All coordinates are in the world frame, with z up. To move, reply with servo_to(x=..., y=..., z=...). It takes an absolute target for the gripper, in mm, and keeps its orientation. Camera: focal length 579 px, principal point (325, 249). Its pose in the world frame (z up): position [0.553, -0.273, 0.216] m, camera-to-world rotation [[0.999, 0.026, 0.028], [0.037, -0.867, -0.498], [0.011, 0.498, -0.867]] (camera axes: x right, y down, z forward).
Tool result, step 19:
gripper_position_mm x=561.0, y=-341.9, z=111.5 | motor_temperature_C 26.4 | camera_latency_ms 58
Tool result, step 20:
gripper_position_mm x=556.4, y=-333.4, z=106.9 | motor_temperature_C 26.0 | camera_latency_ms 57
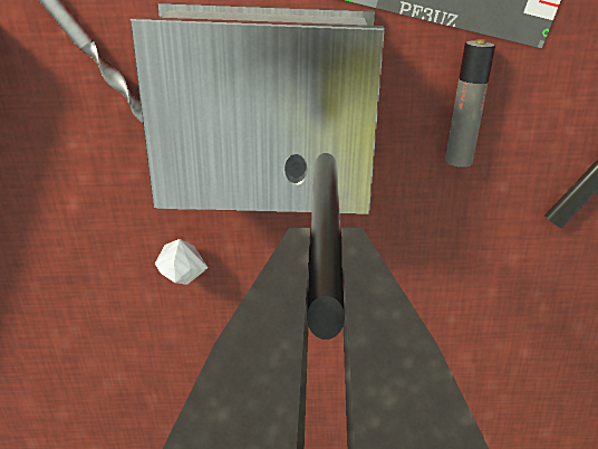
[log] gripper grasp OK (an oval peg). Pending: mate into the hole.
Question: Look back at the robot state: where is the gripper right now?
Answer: x=556.4, y=-333.4, z=106.9
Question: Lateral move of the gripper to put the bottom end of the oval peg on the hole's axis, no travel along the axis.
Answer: servo_to(x=547.3, y=-344.8, z=106.9)
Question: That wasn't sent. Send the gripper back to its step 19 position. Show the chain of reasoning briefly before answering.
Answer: Now at x=556.4, y=-333.4, z=106.9
Move by x=4.6, y=-8.5, z=4.6
x: 556.4 + 4.6 = 561.0
y: -333.4 - 8.5 = -341.9
z: 106.9 + 4.6 = 111.5
So: servo_to(x=561.0, y=-341.9, z=111.5)
